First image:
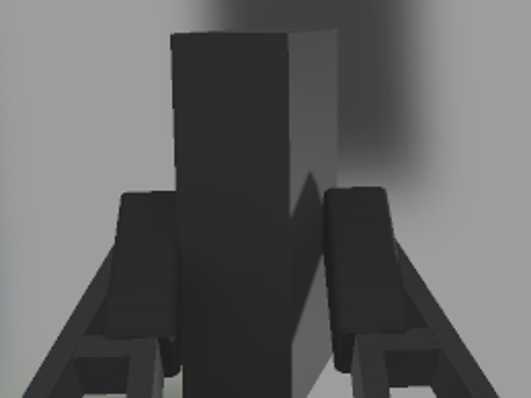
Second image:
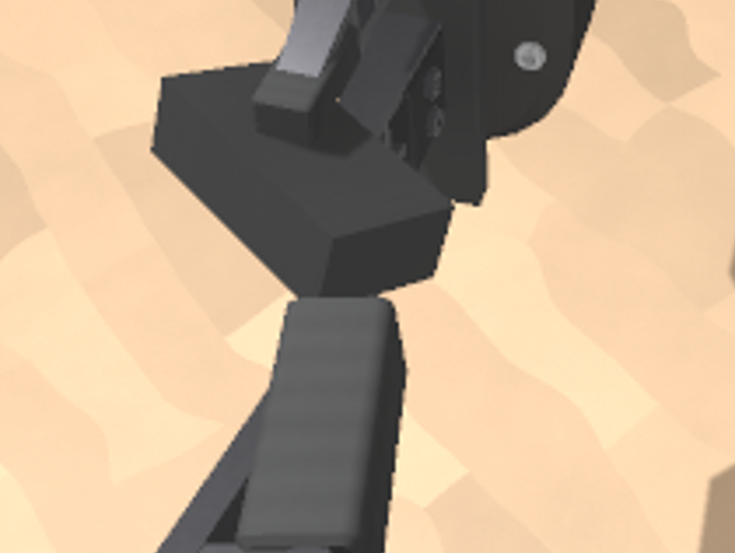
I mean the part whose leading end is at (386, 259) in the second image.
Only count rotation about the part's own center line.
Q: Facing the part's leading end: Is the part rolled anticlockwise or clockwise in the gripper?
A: clockwise
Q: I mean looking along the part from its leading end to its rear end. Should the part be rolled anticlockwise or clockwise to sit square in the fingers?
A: anticlockwise
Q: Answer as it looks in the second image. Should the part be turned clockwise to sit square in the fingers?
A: no
